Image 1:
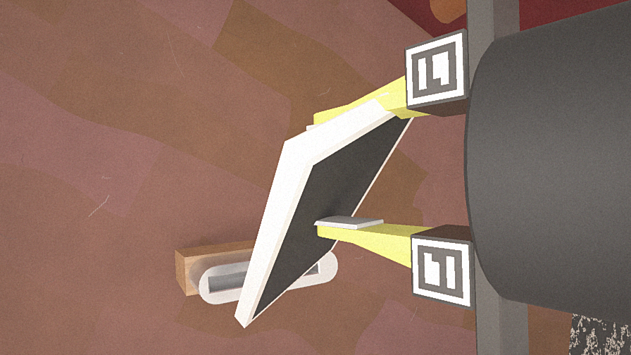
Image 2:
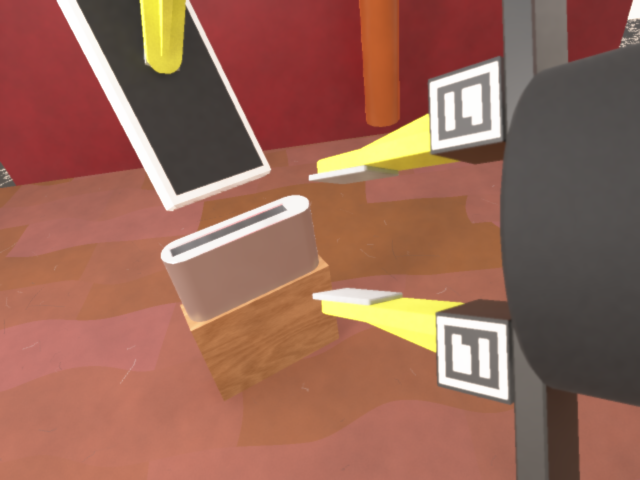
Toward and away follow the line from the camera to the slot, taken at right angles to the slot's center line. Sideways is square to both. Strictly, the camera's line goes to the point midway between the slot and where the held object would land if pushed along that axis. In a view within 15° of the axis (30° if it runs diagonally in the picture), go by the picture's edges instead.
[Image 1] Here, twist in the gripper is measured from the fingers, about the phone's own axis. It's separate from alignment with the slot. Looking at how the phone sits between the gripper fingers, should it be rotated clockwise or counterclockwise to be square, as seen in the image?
Clockwise
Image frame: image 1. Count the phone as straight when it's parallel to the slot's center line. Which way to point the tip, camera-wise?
Toward the camera.
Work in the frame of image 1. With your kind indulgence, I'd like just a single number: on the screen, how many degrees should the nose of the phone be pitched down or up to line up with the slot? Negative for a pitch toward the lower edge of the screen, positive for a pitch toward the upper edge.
+28°
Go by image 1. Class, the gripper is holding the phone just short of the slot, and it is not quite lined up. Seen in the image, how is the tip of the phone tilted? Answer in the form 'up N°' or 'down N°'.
down 28°
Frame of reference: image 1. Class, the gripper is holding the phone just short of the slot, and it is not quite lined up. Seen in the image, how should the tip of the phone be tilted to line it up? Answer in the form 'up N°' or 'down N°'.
up 28°
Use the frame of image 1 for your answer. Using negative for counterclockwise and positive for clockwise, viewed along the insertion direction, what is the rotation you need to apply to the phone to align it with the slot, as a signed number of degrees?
+29°
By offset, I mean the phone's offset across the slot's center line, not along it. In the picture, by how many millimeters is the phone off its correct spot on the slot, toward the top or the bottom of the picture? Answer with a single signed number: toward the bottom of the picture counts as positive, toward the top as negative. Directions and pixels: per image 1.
-2 mm
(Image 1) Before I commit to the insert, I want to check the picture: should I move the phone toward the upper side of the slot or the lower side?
Move it toward the lower side in the picture.
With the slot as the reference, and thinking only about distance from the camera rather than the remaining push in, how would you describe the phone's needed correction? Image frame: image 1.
Closer to the camera
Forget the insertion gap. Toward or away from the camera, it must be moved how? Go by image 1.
Toward the camera
